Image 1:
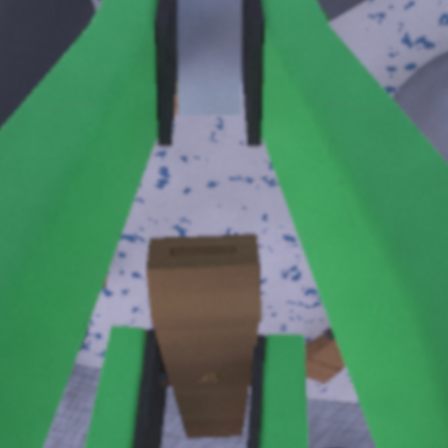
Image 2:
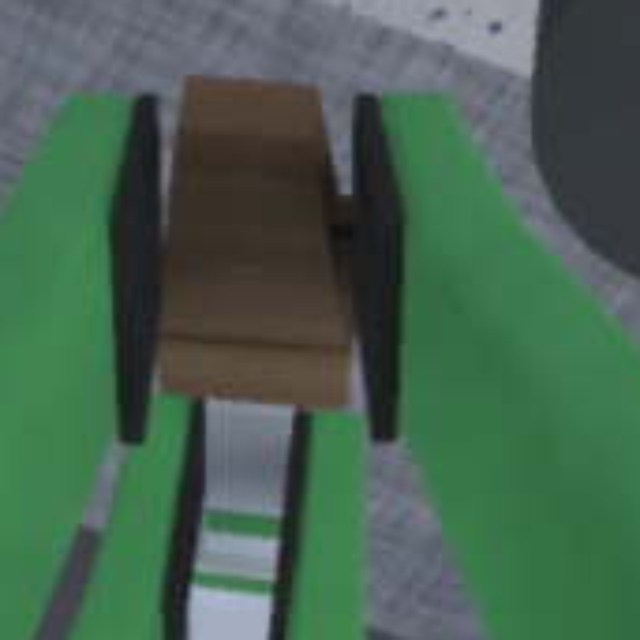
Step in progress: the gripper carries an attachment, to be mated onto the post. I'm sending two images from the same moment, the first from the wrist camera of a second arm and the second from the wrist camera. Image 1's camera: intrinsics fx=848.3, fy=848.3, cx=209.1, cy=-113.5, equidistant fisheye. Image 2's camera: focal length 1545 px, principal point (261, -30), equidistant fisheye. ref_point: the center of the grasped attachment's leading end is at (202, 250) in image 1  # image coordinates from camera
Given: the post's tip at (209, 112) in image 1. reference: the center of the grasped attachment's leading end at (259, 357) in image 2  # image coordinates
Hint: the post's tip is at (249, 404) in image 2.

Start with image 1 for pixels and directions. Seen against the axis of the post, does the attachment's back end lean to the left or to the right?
right
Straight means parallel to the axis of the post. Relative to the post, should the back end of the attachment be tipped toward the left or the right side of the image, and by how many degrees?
Toward the left side, 3 degrees
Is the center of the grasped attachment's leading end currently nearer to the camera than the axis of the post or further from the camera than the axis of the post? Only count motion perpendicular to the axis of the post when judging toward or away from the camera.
nearer
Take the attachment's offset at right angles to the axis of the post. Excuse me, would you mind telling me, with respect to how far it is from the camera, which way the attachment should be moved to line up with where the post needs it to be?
Farther from the camera
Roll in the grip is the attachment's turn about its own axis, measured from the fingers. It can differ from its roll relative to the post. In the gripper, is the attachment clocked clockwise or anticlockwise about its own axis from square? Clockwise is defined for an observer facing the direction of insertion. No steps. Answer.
clockwise
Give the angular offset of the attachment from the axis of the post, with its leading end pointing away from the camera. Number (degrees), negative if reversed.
0
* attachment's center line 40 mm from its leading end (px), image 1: (213, 415)
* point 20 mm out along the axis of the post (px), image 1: (209, 214)
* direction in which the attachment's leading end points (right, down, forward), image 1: [-0.05, -0.99, -0.13]
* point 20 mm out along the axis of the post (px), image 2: (253, 325)
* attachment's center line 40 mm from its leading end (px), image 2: (248, 133)
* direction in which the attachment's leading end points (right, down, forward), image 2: [0.02, 0.67, 0.74]
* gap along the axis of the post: 24.0 mm
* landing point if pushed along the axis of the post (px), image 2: (253, 450)
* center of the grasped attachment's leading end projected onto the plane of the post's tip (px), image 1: (202, 126)
